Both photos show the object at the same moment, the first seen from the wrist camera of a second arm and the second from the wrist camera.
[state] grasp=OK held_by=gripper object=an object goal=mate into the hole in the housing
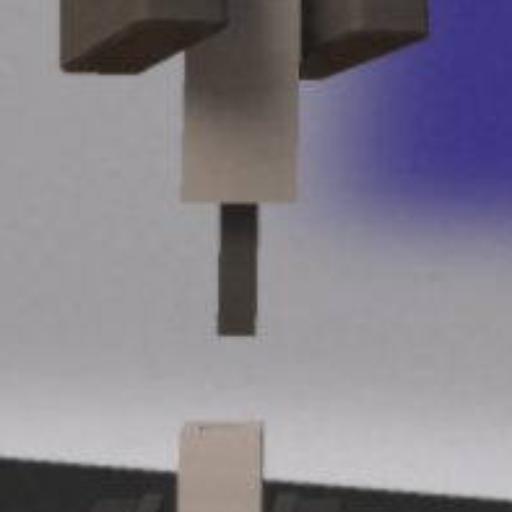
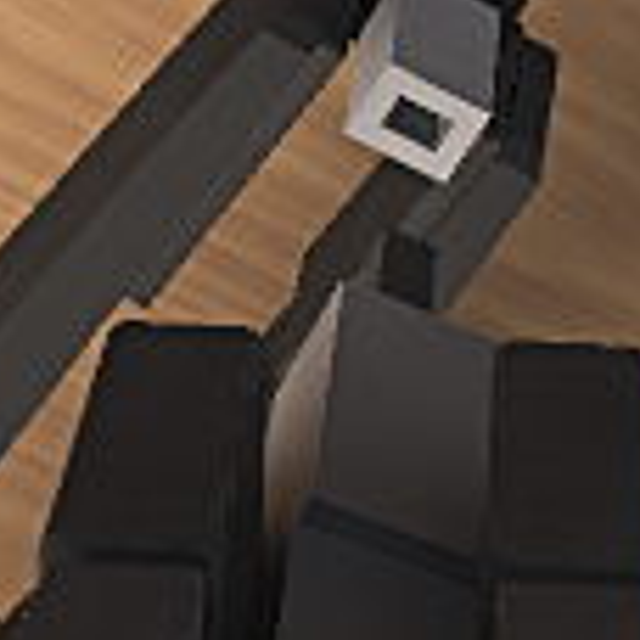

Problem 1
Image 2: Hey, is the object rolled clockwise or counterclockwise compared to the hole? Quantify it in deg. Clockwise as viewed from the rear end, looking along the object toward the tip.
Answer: Can't tell exactly from this view: somewhere between 4 degrees clockwise and 24 degrees counterclockwise. A closer look or another angle would help.
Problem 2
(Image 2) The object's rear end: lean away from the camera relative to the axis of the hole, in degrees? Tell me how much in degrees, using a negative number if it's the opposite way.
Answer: 0
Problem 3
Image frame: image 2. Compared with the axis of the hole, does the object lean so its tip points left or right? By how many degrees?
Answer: 1 degree left
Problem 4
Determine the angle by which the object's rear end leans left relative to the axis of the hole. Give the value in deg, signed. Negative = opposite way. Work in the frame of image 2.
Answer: -1
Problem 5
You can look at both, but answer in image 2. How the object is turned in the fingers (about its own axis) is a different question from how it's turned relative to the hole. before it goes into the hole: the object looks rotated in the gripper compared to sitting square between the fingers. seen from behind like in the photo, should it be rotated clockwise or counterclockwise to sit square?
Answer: counterclockwise
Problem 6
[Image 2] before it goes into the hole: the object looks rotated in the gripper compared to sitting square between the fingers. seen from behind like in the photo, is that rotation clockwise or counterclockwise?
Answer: clockwise
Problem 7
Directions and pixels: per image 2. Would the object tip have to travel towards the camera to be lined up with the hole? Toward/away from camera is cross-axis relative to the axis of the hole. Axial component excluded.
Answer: yes
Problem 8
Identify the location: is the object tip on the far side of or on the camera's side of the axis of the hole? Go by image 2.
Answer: far side
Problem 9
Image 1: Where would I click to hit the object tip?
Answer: x=236, y=334
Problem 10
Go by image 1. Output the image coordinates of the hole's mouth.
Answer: x=222, y=427
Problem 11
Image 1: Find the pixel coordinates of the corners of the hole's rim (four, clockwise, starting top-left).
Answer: x=201, y=424, x=244, y=424, x=243, y=429, x=199, y=430
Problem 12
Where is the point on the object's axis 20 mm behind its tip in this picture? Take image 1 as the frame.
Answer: x=240, y=141
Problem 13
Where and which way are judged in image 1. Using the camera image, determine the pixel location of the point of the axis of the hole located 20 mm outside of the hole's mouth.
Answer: x=224, y=235
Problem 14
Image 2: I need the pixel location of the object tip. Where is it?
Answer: x=403, y=249
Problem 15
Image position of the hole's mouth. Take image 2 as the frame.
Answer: x=417, y=124
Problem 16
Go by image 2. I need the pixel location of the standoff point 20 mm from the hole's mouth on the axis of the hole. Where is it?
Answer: x=396, y=285
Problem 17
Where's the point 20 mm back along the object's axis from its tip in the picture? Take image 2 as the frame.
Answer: x=383, y=430
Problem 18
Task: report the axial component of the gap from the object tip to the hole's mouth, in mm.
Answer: 10.0
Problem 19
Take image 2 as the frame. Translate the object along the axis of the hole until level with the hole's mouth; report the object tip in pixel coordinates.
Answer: x=413, y=170
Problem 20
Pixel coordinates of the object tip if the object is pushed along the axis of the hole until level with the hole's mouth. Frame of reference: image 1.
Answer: x=235, y=434
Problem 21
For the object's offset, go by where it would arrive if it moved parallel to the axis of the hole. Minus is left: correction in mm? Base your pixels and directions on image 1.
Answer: -1.4 mm
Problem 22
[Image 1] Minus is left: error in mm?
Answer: 1.4 mm
